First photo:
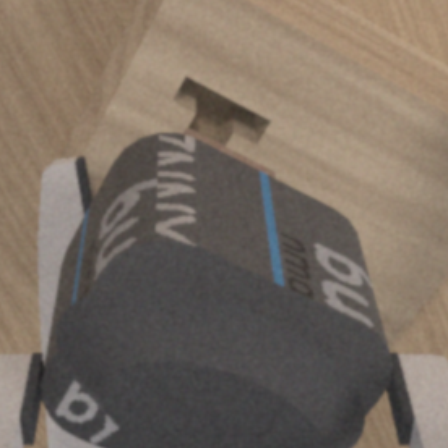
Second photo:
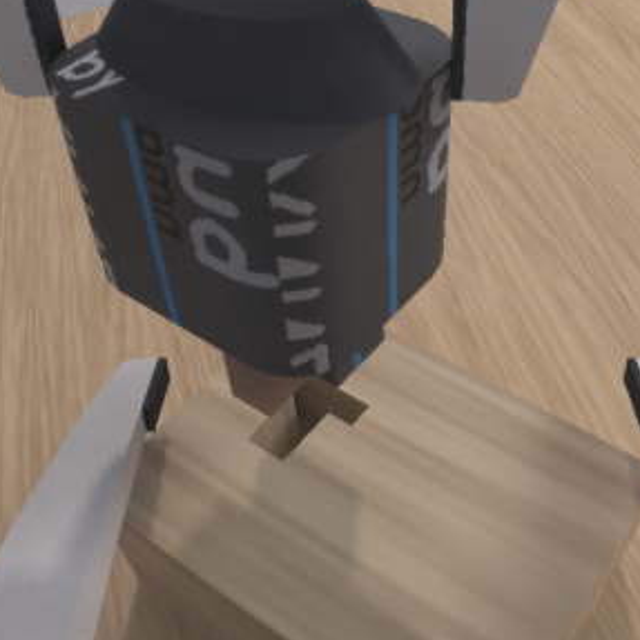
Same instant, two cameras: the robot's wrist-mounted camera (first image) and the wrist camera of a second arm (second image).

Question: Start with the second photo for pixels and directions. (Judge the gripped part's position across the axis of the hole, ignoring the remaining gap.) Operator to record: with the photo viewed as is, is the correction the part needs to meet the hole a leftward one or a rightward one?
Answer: Rightward
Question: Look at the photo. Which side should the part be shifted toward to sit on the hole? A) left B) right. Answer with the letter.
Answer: B
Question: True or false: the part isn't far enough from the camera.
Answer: True
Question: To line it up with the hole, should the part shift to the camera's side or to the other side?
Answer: the other side
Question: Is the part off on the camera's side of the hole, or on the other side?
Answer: the camera's side
